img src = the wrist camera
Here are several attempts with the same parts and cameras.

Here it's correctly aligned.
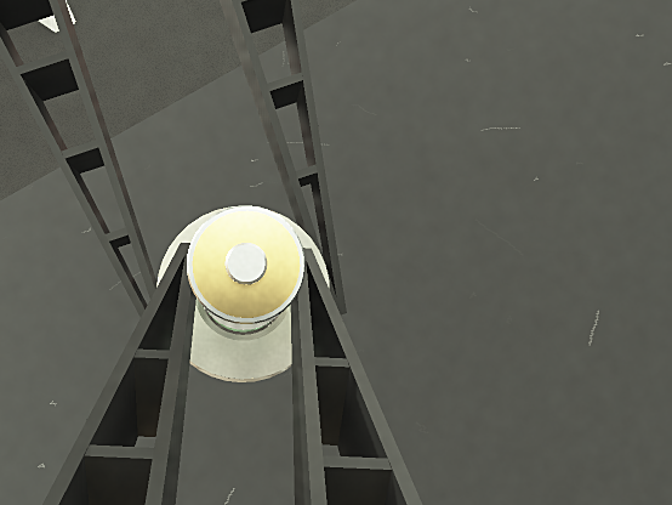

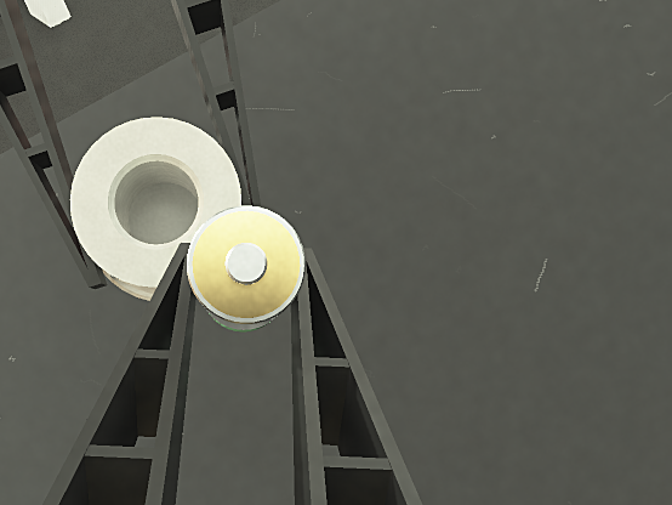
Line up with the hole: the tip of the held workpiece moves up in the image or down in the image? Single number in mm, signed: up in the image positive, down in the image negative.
+16

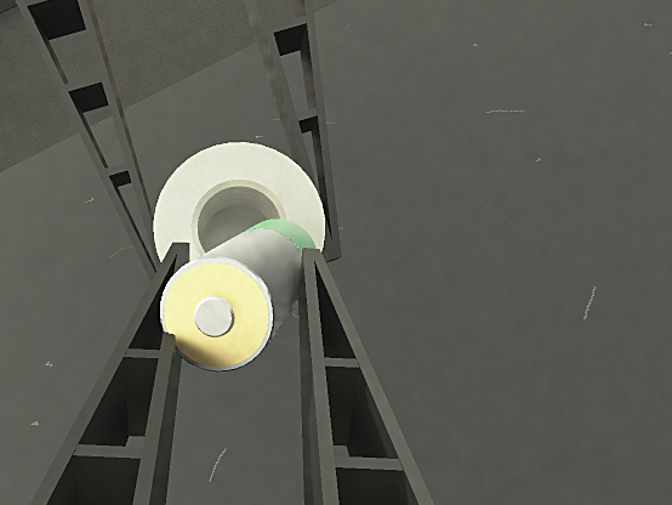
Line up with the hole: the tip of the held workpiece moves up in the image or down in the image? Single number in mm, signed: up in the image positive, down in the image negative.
+6

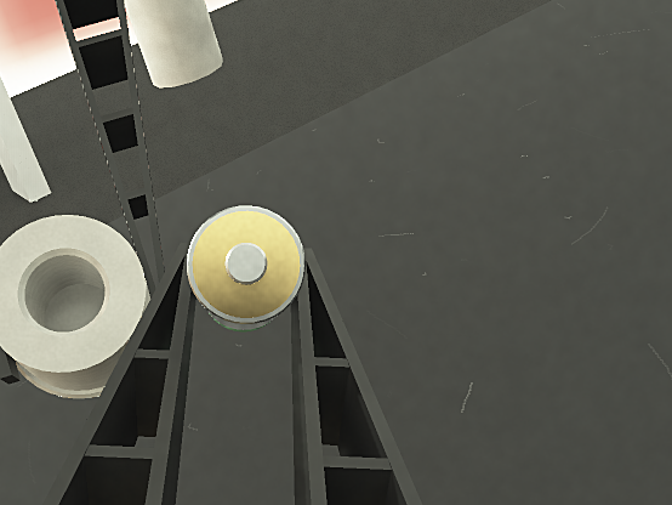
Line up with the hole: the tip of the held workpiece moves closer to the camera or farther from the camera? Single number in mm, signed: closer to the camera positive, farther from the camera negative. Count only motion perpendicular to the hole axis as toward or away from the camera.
-12

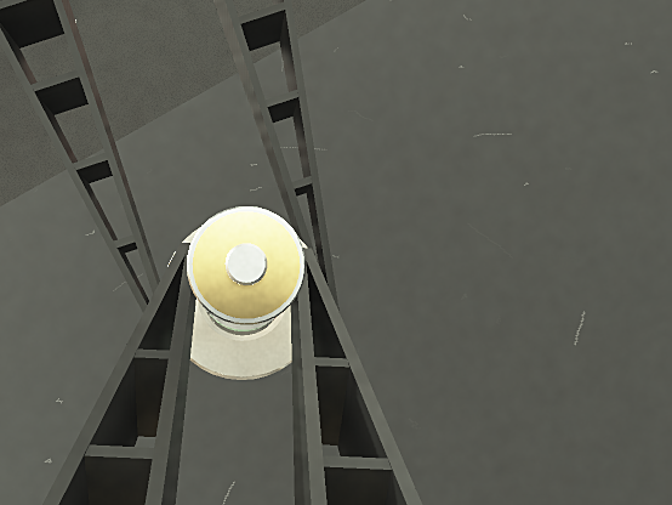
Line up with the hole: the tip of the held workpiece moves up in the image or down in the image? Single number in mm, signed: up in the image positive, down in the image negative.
0

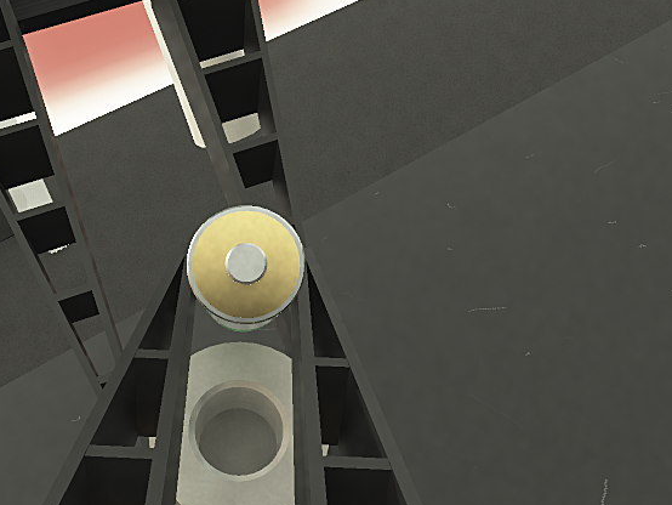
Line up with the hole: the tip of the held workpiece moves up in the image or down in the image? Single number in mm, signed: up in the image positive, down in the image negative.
-24
